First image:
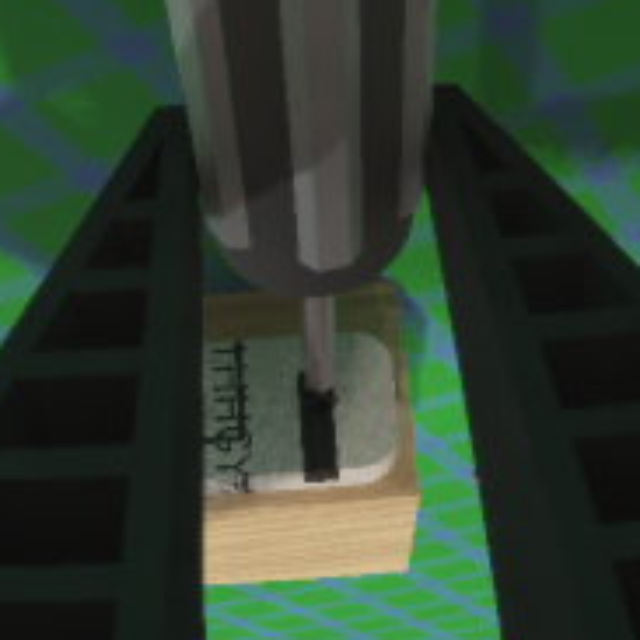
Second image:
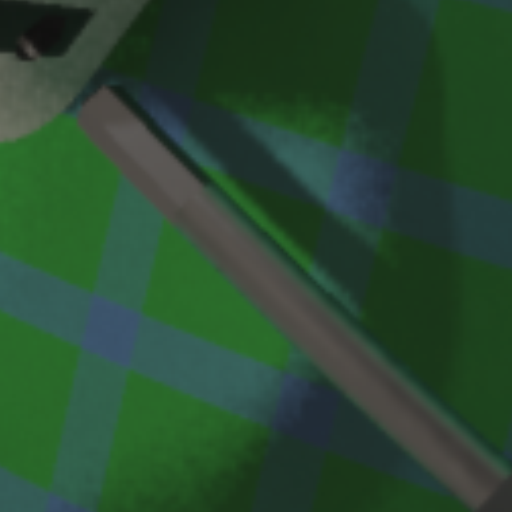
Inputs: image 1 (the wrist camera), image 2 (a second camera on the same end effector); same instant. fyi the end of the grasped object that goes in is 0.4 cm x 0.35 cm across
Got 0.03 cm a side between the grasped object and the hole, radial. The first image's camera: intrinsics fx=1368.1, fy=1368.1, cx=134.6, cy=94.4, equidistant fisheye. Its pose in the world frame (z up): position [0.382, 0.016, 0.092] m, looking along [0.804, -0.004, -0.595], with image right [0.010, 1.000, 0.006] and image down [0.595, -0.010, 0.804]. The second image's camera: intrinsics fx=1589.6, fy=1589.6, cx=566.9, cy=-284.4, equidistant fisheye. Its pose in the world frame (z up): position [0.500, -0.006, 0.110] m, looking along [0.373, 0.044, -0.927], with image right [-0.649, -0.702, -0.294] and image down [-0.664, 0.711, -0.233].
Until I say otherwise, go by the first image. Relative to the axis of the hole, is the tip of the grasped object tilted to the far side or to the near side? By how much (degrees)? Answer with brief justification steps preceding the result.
If it were straight, the grasped object would be seen about 24° from end-on
It's seen about 26° from end-on
Its rear end leans 26 - 24 = 2° to the far side, so its tip points to the near side
=> 2° to the near side
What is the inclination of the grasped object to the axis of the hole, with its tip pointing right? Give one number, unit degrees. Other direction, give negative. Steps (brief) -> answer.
Tip at (320, 380)
50 mm back along its center line: (307, 149)
If it were straight, that would be at (311, 163)
The difference has a component of 3.3 px left
At about 10.45 px/mm, that's 3.3 / 10.45 = 0.3 mm
Its rear end leans asin(0.3 / 50) = 0° that way
=> 0
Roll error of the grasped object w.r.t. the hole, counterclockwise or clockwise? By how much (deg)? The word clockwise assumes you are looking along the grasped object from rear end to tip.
Can't tell exactly from this view: somewhere between 8° clockwise and 21° counterclockwise. A closer look or another angle would help.
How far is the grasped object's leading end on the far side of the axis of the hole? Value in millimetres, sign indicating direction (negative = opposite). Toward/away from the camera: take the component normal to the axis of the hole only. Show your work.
The first image: tip at (320, 380), hole at (320, 398)
The second image: tip at (96, 102), hole at (40, 37)
Let g be the gap along the axis, d the offset away from the first image's camera, and s the offset to the right in the first image
s ≈ 0.0 mm
In the first image it looks 2.3 mm out along the axis: 0.4 g + 0.92 d = 2.3
In the second image it looks 5.7 mm out along the axis: 0.88 g + 0.44 d + 0.17 s = 5.7
Solving: g = 6.7 mm, d = -0.4 mm
=> -0.4
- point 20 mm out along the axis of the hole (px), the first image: (318, 331)
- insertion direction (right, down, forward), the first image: [0.13, 0.59, 0.80]
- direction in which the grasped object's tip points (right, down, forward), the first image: [0.14, 0.62, 0.78]
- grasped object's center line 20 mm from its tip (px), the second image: (304, 313)
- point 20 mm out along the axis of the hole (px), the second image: (230, 243)
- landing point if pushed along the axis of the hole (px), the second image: (38, 37)
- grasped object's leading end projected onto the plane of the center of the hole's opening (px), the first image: (320, 400)
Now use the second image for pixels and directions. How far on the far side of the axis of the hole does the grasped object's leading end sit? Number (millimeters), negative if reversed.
-0.3
